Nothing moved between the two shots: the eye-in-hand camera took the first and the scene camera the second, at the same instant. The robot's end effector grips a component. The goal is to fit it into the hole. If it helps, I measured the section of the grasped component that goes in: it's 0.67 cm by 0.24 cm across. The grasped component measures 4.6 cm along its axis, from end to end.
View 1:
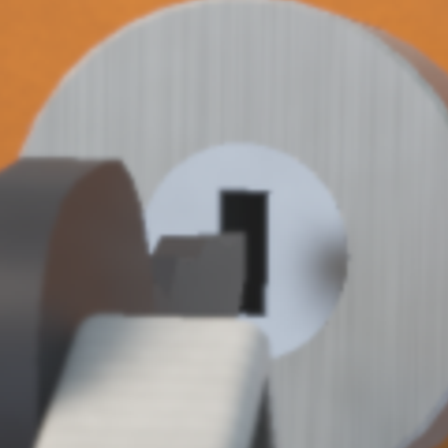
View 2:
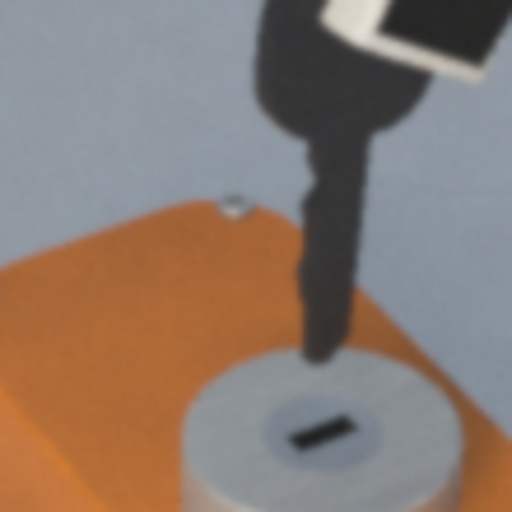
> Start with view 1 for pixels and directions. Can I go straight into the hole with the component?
No. Tilt the component's back end 11° toward the top of the picture and 10° further from the camera, pivoting on its tip. Move the component 1.9 mm further from the camera. Then slide it straight in.
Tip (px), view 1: (223, 251)
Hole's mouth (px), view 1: (243, 252)
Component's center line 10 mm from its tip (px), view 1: (187, 288)
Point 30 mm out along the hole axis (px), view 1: (20, 249)
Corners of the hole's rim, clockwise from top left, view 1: (219, 188), (270, 190), (267, 317), (217, 314)
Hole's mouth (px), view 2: (323, 433)
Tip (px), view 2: (314, 360)
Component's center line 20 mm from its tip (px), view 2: (333, 185)
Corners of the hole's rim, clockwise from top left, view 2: (285, 437), (345, 414), (360, 430), (300, 453)
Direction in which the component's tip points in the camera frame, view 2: [-0.13, 0.94, 0.30]
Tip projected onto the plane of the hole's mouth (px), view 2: (312, 423)
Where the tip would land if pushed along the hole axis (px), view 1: (275, 252)
